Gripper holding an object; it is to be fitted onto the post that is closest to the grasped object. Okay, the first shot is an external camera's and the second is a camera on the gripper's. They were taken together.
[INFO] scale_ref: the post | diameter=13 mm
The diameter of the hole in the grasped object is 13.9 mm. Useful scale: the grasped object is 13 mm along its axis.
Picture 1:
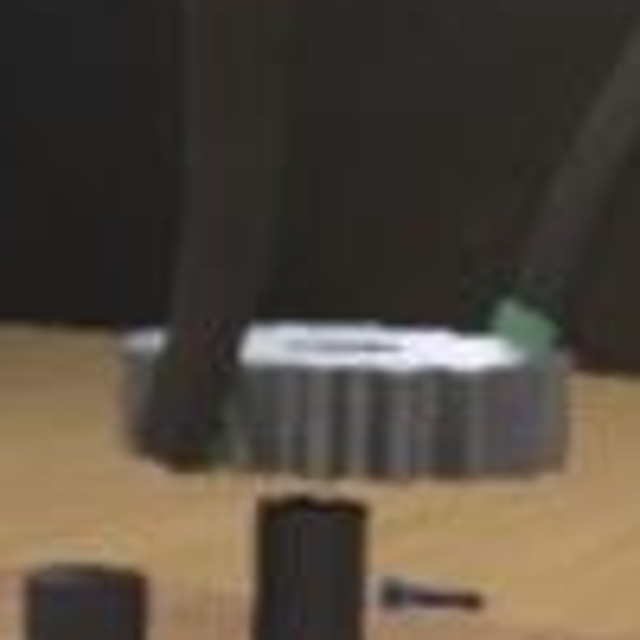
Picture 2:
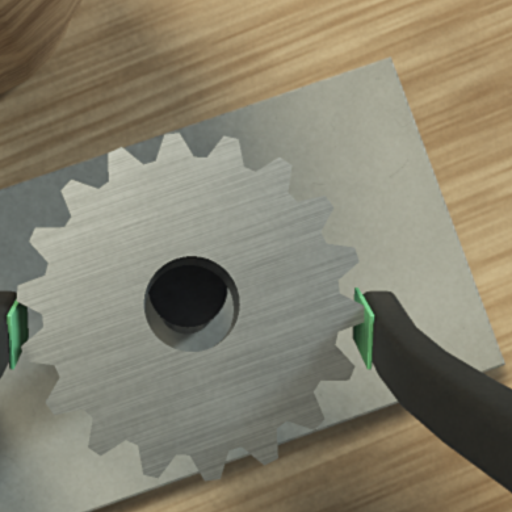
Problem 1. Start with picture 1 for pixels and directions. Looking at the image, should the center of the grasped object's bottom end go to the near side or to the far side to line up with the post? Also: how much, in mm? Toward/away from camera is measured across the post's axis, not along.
Far side, 2 mm
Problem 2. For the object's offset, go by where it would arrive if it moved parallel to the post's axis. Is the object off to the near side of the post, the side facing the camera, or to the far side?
near
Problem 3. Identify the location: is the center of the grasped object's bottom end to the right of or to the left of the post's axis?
Right
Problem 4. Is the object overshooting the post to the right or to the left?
right
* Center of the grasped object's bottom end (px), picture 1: [340, 457]
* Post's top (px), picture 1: [312, 503]
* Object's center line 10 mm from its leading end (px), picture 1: [343, 370]
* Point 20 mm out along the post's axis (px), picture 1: [318, 331]
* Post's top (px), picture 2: [188, 287]
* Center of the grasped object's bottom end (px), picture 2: [189, 309]
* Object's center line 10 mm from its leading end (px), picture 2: [191, 304]
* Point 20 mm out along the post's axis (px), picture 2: [188, 278]
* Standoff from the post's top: 6 mm
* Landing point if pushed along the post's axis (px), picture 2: [189, 310]
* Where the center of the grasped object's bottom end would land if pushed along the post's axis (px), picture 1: [338, 507]
